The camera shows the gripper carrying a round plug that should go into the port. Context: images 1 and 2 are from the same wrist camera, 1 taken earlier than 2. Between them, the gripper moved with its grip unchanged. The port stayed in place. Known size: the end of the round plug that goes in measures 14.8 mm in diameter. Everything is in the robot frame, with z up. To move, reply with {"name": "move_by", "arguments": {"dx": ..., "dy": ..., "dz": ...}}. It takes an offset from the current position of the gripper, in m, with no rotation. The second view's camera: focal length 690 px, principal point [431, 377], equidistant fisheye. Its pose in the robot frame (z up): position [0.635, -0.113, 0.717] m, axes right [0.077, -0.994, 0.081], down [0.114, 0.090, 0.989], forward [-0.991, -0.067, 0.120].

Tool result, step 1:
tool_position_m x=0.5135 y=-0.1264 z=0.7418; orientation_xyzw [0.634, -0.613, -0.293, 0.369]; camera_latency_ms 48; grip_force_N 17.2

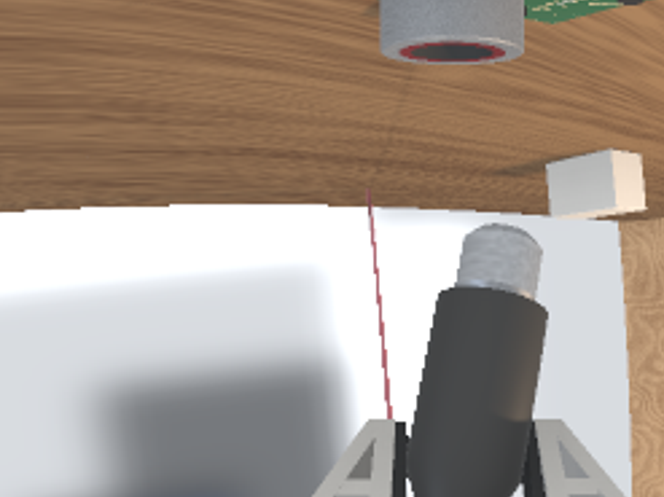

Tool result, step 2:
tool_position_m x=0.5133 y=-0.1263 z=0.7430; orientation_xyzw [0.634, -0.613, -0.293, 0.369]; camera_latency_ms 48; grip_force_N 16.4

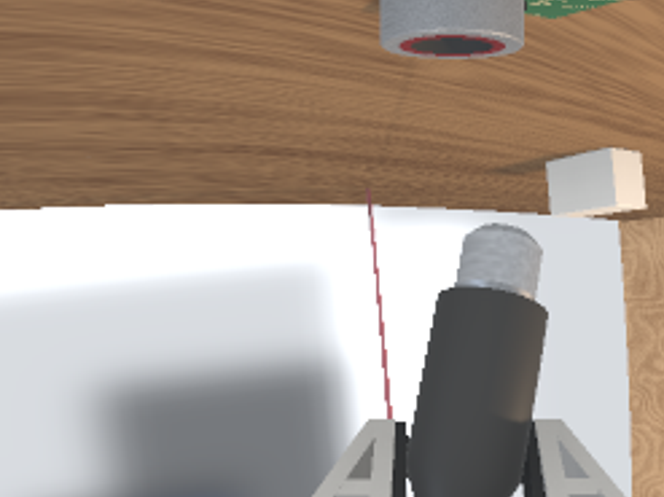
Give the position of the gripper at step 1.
x=0.5135 y=-0.1264 z=0.7418

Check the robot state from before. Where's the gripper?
x=0.5133 y=-0.1263 z=0.7430

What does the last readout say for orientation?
[0.634, -0.613, -0.293, 0.369]

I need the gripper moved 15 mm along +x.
{"name": "move_by", "arguments": {"dx": 0.0150, "dy": 0.0000, "dz": 0.0000}}
